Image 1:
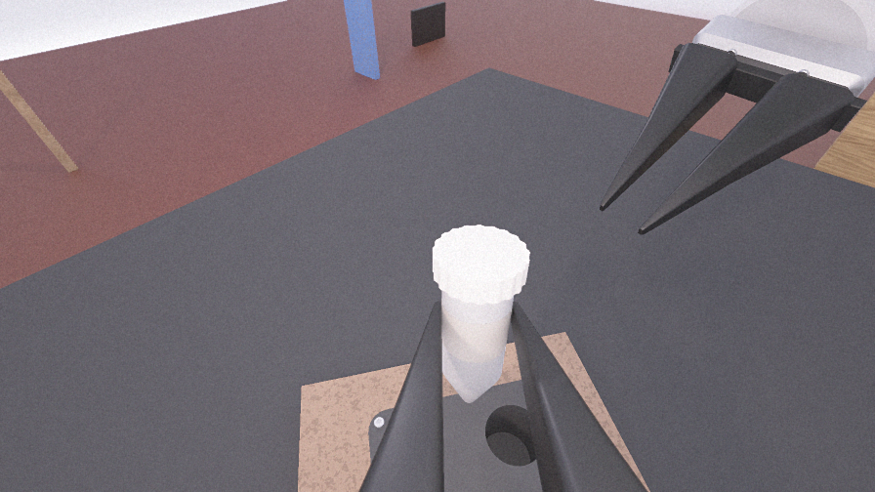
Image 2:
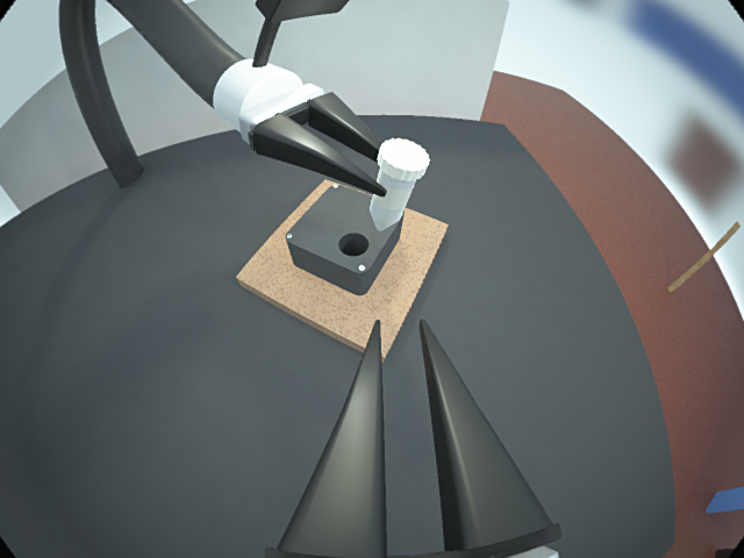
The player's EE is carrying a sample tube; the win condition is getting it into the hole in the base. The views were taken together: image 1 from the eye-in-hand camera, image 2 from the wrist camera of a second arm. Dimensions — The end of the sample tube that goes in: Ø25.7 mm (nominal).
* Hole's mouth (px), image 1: [514, 433]
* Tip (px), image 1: [468, 396]
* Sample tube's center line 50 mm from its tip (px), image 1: [475, 319]
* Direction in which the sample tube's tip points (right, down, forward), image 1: [0.00, 0.82, 0.57]
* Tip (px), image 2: [380, 227]
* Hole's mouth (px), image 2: [353, 244]
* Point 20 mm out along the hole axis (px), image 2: [353, 228]
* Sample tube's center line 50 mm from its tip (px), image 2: [393, 187]
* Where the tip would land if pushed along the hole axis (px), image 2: [379, 237]
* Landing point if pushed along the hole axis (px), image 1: [467, 407]
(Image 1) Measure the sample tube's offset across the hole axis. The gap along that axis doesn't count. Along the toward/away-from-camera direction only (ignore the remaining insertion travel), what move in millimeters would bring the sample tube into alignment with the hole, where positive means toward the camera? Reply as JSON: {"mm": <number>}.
{"mm": 4.6}
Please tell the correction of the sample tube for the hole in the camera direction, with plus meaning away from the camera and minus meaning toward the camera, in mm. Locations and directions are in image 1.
-4.6 mm
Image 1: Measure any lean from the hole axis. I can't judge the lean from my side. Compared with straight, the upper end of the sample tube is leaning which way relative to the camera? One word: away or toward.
away
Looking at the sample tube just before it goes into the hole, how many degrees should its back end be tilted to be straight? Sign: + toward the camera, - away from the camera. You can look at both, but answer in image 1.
+9°
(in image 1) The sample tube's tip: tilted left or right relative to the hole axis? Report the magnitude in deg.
Right, 3°
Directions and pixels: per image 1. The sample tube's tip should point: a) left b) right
a
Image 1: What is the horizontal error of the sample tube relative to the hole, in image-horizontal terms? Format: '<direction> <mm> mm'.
left 23.4 mm
